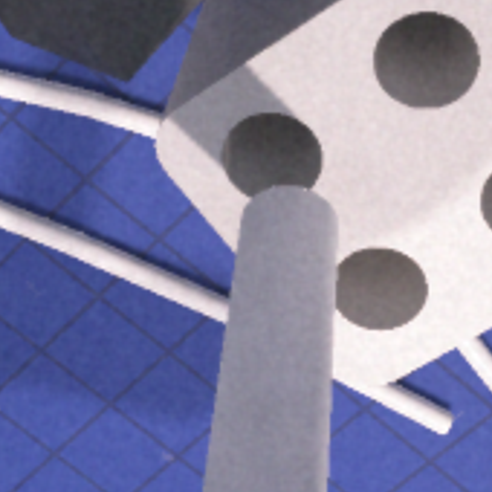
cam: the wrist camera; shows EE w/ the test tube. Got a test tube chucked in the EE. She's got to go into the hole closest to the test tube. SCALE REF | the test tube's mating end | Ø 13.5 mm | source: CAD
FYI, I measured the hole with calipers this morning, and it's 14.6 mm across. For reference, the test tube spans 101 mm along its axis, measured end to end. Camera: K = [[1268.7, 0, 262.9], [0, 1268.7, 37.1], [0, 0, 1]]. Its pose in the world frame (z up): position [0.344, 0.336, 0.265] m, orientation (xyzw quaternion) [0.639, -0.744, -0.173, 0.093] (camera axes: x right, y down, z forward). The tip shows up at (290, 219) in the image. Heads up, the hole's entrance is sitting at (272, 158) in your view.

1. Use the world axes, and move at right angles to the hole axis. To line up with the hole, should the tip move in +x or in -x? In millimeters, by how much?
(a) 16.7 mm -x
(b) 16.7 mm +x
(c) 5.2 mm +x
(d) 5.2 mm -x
c
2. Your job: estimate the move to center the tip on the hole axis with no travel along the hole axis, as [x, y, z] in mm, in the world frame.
[5.2, 2.3, 0.0]
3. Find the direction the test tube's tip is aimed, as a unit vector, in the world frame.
[0.19, -0.03, -0.98]
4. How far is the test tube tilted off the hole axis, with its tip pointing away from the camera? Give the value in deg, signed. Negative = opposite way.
-11.1
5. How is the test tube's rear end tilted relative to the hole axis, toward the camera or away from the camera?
away
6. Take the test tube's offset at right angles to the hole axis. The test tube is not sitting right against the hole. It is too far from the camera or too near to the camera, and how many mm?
Too far from the camera, by 4.3 mm.
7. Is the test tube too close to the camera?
No.
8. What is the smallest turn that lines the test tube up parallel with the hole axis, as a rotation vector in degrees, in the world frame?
[2, 11, 0]
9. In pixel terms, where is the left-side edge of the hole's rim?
(221, 151)
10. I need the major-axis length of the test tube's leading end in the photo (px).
88
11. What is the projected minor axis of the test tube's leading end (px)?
66
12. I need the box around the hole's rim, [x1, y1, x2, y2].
[221, 112, 323, 203]
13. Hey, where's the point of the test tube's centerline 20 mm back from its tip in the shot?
(280, 326)
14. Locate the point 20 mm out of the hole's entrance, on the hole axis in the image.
(260, 231)
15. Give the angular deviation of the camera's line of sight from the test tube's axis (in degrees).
41.6
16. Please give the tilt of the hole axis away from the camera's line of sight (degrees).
27.9
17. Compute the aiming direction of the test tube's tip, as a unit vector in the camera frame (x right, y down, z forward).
[0.08, -0.55, 0.83]
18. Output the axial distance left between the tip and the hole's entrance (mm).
8.7
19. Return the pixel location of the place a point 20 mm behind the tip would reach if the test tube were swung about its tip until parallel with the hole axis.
(280, 301)
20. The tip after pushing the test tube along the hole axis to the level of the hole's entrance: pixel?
(293, 188)
